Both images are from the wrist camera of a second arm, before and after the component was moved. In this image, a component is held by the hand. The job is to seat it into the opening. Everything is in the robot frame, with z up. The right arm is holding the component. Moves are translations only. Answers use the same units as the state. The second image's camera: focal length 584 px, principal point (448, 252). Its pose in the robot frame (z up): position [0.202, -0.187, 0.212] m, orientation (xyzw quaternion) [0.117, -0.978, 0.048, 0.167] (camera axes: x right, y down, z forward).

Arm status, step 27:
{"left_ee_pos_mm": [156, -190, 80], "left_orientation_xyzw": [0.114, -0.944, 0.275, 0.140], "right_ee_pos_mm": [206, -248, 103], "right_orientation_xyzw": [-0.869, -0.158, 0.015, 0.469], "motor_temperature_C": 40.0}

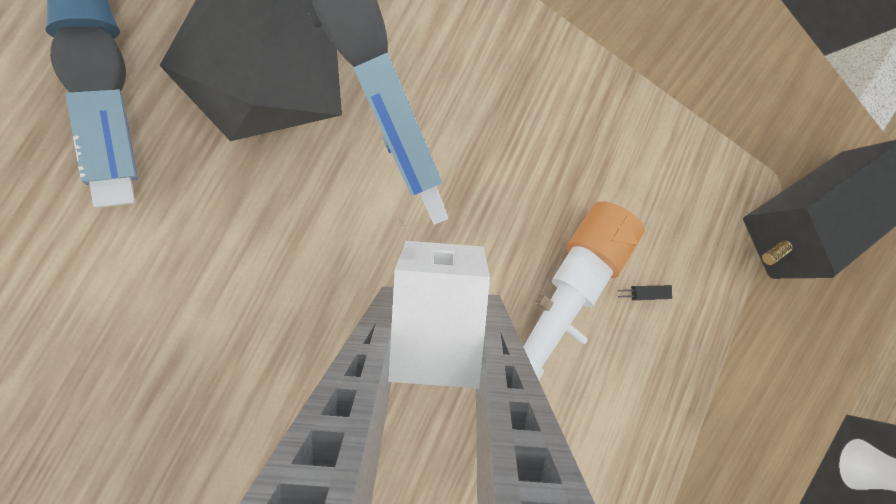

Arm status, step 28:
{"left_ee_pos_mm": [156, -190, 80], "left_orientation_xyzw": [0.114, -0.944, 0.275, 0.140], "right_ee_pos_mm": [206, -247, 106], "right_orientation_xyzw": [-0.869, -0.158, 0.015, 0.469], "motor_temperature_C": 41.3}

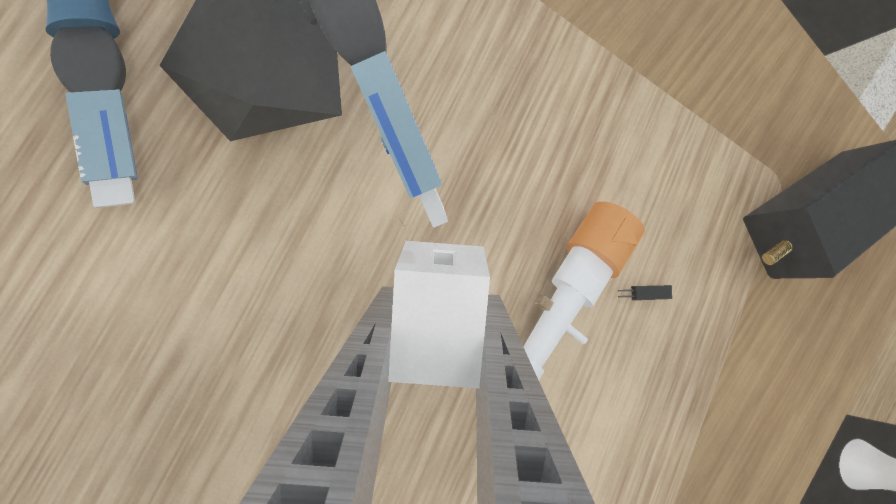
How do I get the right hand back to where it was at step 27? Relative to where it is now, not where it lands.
[0, -1, -3]
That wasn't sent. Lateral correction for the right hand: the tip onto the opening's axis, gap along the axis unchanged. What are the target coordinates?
[204, -248, 104]
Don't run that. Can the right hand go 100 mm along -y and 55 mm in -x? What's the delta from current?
[-55, -100, 0]
